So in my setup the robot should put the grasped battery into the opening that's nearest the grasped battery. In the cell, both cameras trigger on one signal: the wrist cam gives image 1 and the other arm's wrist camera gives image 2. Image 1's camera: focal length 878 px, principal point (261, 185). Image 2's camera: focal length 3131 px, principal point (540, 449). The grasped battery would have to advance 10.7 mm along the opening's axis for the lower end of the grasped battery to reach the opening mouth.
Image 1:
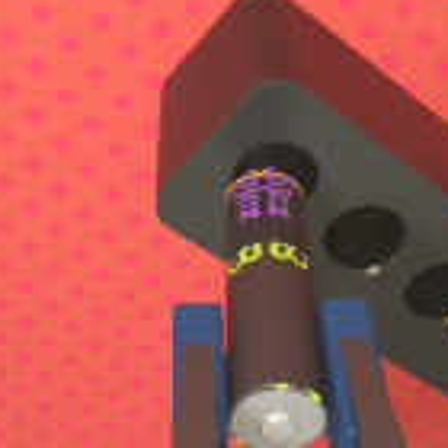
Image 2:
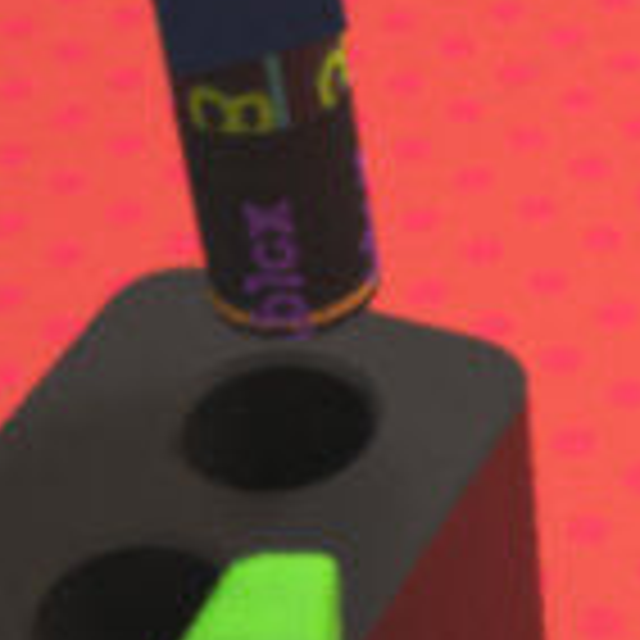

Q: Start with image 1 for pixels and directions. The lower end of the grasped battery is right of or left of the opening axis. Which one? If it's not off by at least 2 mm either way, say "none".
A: Left

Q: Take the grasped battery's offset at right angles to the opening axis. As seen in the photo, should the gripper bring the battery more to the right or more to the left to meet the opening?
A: It should bring it more to the right.

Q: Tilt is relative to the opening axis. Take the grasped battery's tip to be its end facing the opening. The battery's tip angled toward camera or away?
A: toward

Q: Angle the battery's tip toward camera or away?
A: away

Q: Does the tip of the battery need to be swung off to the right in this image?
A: No.

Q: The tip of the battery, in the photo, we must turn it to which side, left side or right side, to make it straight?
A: left

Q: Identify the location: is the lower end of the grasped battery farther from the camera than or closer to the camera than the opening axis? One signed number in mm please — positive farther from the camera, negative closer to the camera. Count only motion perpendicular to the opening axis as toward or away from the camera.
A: -4.0
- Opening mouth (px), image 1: (276, 181)
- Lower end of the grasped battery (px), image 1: (264, 198)
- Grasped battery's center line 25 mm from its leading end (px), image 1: (270, 294)
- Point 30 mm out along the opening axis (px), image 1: (291, 283)
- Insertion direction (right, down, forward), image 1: [-0.07, -0.56, 0.82]
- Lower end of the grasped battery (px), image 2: (296, 289)
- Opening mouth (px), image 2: (275, 419)
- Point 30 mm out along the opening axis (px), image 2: (234, 130)
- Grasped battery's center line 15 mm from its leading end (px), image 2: (270, 140)
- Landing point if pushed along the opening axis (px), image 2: (309, 386)
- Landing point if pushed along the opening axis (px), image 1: (260, 166)

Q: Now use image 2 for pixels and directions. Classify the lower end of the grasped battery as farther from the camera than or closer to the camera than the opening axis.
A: Farther

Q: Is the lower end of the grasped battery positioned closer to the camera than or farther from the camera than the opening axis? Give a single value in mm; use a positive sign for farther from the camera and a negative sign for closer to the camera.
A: 3.6
